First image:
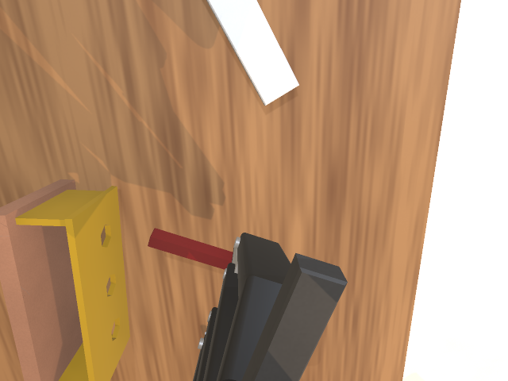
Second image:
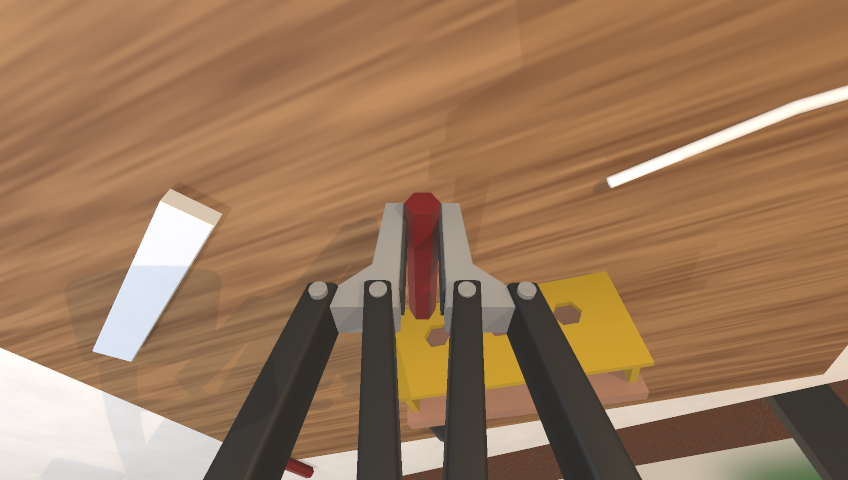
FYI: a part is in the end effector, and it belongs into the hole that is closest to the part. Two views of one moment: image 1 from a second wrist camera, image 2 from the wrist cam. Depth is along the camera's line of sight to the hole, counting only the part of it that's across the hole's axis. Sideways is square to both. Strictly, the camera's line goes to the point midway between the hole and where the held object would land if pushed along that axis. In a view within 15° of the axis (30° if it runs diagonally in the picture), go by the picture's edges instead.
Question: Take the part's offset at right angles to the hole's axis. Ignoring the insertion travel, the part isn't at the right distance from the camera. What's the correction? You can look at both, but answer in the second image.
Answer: Move it farther from the camera.
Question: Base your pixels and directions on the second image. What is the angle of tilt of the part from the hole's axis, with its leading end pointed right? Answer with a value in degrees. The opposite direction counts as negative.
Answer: -14
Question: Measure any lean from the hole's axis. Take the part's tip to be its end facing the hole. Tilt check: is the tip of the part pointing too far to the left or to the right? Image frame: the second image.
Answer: left
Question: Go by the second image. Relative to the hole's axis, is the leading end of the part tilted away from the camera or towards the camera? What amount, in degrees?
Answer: away, 8°
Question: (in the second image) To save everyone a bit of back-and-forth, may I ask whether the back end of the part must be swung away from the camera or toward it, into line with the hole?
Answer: Away
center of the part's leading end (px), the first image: (151, 237)
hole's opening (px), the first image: (106, 235)
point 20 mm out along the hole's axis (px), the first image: (145, 237)
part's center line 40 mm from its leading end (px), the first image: (226, 260)
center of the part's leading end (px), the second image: (422, 309)
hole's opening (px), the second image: (437, 335)
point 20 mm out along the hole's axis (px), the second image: (426, 311)
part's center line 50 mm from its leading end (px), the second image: (422, 226)
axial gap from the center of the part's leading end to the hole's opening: 23.5 mm
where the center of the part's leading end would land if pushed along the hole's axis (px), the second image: (435, 337)
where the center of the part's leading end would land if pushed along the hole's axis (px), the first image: (105, 235)
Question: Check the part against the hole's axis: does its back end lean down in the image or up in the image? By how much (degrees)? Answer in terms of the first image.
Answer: down, 15°
